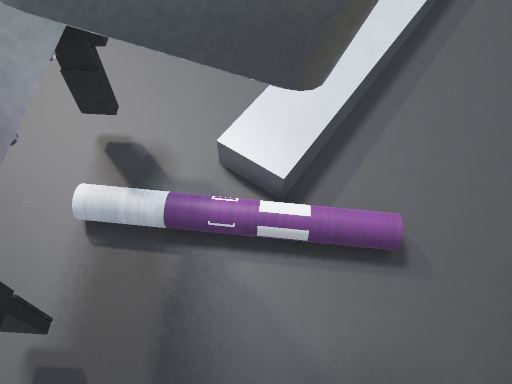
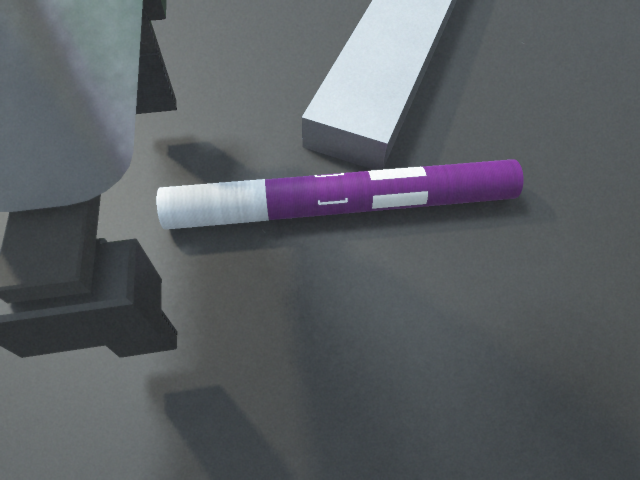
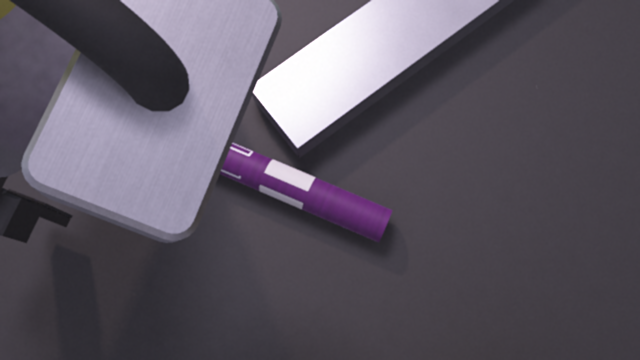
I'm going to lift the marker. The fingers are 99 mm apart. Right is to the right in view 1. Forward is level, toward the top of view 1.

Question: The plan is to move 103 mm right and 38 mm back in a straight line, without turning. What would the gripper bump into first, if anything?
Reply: The steel bar
